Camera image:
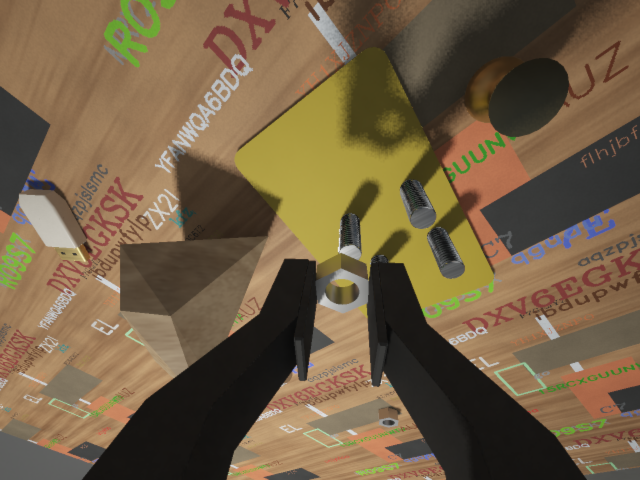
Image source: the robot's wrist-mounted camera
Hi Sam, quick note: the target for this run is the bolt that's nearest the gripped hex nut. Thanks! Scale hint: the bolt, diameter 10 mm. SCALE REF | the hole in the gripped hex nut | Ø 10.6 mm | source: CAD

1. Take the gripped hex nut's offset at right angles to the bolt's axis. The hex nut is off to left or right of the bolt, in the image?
Left
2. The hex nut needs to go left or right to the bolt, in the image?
Right
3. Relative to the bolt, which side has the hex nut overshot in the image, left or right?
Left
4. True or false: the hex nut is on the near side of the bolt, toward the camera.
True
